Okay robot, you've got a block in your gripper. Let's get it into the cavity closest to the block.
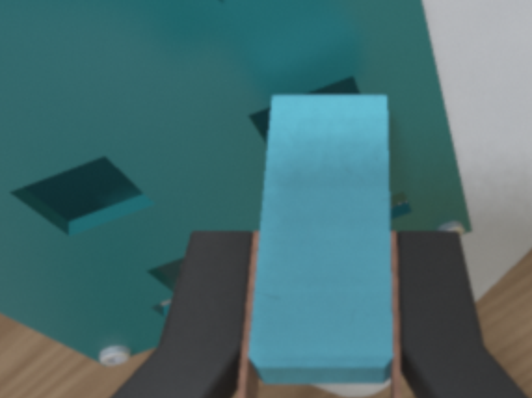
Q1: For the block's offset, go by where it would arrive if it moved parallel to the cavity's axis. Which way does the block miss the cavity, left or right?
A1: right
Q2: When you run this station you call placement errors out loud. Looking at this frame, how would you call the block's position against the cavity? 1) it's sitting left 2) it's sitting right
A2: 2
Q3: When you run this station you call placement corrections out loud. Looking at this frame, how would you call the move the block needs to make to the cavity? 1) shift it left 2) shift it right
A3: 1
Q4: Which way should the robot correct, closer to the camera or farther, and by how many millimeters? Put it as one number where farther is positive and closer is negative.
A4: +4 mm
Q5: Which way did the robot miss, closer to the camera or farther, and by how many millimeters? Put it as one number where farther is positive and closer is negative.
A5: -4 mm
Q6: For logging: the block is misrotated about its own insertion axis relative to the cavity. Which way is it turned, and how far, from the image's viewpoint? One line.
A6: clockwise 13 degrees
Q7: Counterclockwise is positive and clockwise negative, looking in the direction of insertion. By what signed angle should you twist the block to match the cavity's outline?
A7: +13°
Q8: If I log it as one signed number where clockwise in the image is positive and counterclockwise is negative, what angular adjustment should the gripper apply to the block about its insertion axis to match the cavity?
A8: -13°
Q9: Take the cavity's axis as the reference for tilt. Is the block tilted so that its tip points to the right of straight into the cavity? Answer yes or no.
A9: yes
